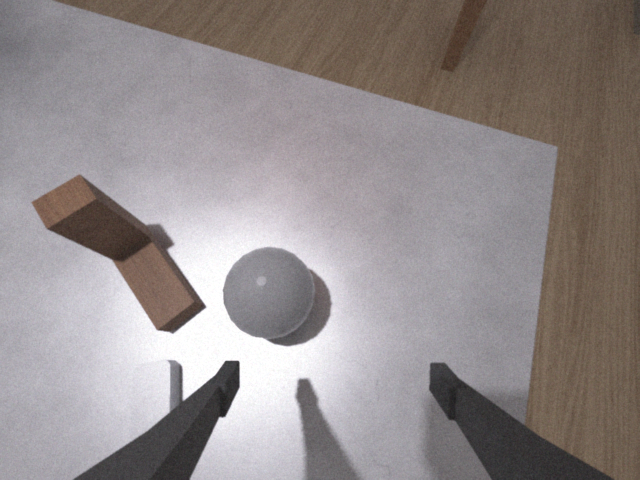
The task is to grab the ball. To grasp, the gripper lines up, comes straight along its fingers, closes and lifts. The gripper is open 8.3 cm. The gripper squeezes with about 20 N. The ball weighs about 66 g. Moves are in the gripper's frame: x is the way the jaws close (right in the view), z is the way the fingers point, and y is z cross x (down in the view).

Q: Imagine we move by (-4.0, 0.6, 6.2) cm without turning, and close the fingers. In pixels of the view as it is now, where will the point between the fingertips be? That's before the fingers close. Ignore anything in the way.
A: (269, 334)

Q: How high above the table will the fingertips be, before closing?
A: 2.2 cm

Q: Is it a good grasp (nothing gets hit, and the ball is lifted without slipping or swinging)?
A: No

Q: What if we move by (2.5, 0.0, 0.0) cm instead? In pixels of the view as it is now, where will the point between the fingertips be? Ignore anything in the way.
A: (391, 375)
